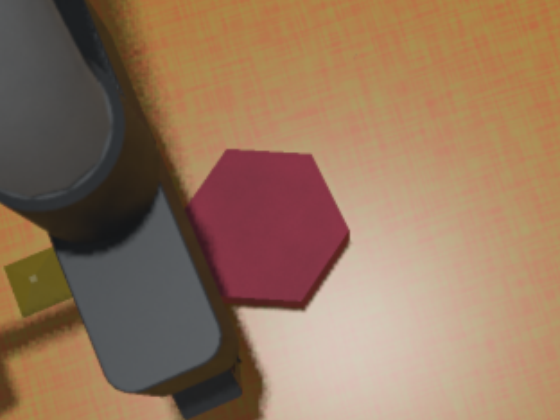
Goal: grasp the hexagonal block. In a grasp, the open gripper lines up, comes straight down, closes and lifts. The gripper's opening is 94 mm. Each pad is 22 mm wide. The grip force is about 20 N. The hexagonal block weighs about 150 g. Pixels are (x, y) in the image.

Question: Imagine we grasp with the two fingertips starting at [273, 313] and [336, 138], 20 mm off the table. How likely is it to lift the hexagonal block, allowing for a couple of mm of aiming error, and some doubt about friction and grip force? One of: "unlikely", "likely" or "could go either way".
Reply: likely
